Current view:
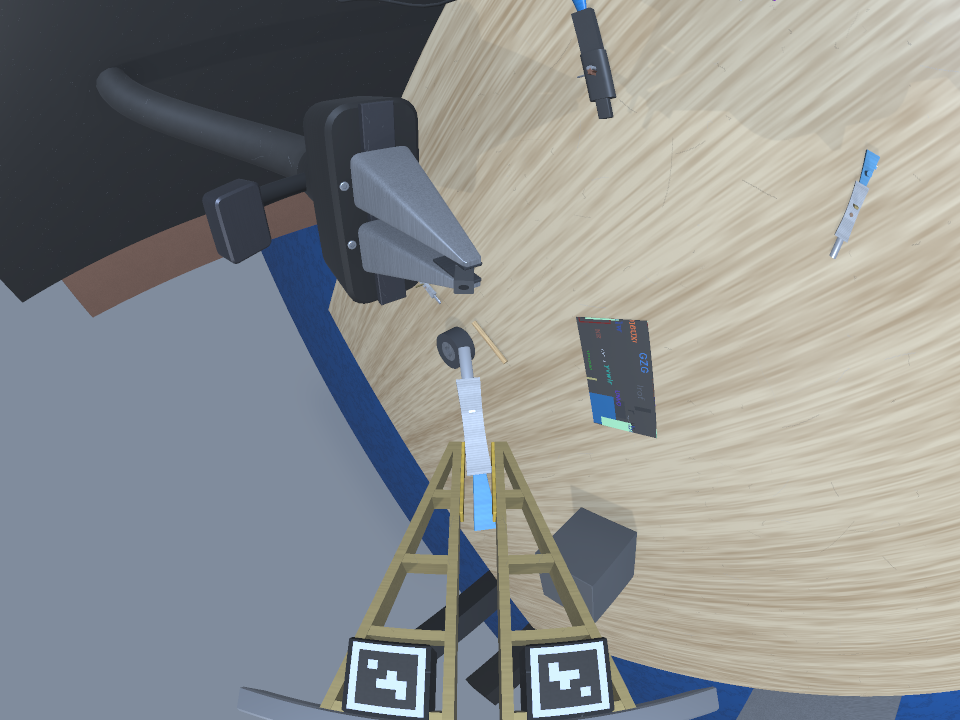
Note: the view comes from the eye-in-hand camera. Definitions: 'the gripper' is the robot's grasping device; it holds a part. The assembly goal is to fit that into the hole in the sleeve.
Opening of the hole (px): (463, 287)
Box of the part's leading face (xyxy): [458, 346, 469, 349]
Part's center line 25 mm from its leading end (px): (474, 430)
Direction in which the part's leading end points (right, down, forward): [-0.12, -0.93, 0.34]

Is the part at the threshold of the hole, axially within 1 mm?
No
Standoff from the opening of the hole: 30.0 mm
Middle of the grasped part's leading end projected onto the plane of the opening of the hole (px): (466, 294)

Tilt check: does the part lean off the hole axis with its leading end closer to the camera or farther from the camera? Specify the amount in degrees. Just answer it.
29° closer

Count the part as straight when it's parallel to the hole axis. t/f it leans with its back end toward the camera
false

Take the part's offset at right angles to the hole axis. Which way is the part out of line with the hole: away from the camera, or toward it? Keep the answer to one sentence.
It is out of line away from the camera.

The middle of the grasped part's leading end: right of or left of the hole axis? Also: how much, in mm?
1.0 mm right

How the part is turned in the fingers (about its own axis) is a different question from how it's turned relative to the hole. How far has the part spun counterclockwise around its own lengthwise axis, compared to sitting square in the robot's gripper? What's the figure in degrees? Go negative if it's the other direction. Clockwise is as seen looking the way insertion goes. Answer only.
-2
